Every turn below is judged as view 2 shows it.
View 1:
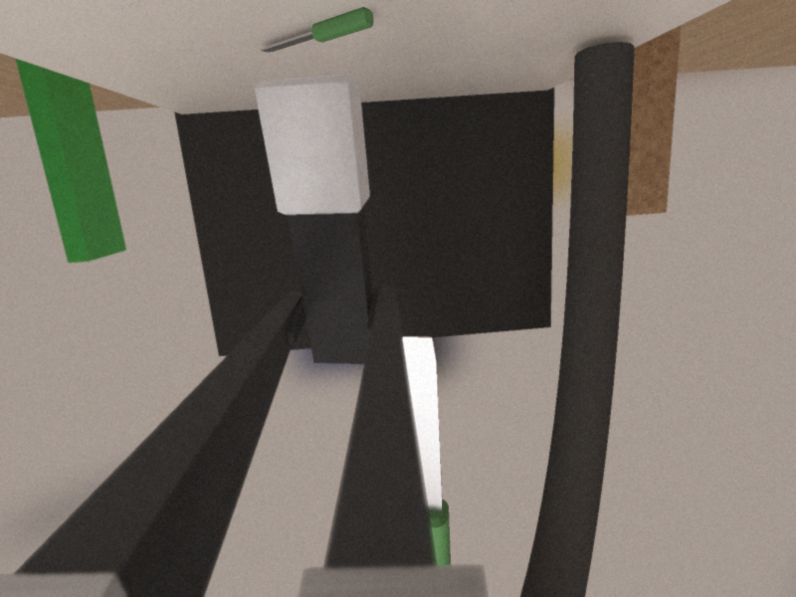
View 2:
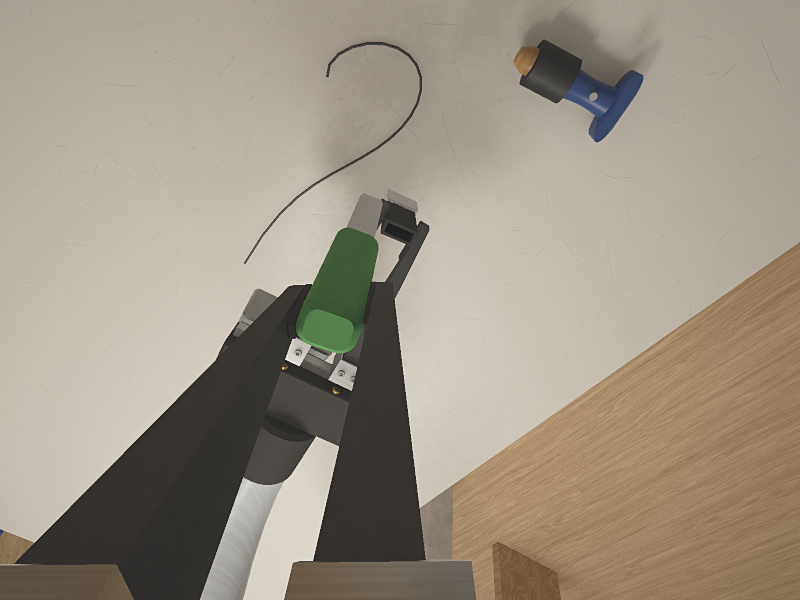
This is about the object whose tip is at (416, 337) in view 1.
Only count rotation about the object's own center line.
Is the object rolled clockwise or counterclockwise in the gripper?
Clockwise
